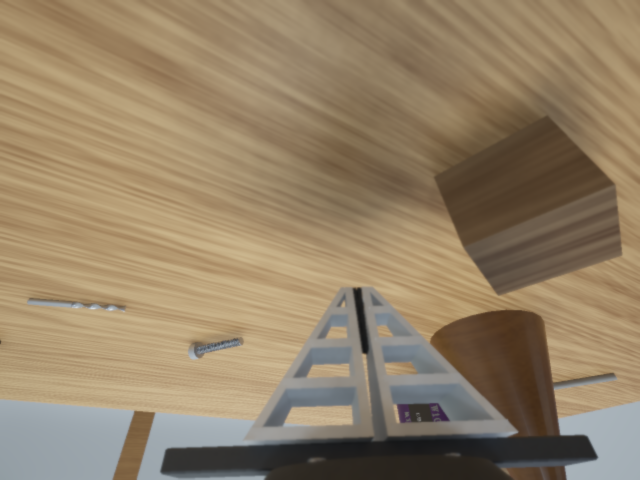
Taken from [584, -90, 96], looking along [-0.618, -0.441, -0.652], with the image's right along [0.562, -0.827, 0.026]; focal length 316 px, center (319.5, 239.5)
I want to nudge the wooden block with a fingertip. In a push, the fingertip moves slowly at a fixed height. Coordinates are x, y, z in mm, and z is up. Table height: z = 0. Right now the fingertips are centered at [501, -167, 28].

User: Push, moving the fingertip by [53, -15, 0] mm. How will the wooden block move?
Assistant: It slides, and turns clockwise by about 25° (seen from above).

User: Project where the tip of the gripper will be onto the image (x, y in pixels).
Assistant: [495, 229]

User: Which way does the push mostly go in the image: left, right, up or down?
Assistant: right

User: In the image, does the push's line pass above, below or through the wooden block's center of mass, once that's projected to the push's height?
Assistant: Above it
